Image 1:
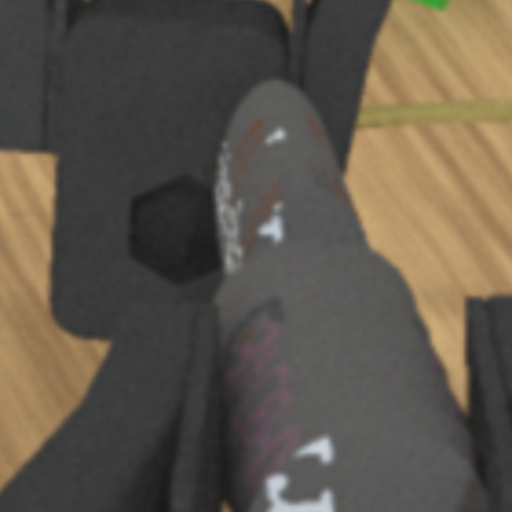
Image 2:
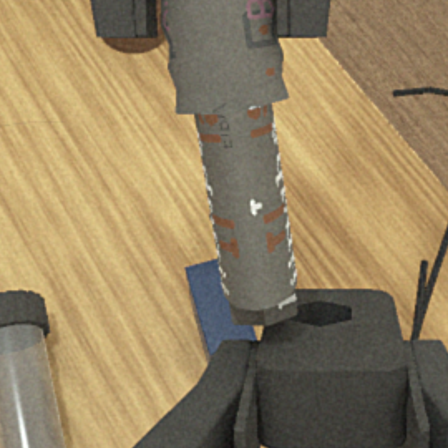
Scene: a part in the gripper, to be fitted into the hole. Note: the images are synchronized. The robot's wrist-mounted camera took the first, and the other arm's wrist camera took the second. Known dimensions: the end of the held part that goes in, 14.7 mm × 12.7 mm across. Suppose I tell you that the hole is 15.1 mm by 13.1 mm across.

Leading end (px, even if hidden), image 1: [272, 190]
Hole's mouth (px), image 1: [182, 231]
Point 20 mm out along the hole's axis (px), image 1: [168, 298]
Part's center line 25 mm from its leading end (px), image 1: [295, 273]
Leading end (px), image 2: [264, 313]
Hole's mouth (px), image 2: [320, 313]
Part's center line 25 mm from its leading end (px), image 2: [245, 189]
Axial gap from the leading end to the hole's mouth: 3 mm
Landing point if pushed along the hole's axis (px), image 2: [265, 326]
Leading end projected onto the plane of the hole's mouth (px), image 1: [273, 182]
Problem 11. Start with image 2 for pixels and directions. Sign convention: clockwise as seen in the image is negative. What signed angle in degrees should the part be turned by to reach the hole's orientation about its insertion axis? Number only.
-7
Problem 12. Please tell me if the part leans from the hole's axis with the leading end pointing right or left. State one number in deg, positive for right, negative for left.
+7
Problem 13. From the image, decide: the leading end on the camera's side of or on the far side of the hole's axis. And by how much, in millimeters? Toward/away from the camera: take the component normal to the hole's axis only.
7 mm to the camera's side
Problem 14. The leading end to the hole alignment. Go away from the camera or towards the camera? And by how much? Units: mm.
7 mm away
